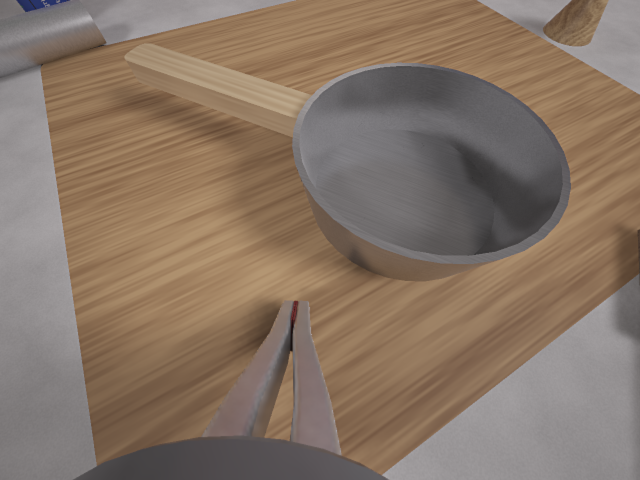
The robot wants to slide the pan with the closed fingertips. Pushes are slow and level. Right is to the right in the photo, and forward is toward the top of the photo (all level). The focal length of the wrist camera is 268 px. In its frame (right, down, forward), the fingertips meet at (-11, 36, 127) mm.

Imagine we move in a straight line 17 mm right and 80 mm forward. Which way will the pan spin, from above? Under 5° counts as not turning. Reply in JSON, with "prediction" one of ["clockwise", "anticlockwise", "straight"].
{"prediction": "clockwise"}

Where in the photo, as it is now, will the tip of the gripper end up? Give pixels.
(328, 183)

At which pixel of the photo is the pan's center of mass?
(392, 171)

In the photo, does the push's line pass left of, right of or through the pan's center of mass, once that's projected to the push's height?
Left of it
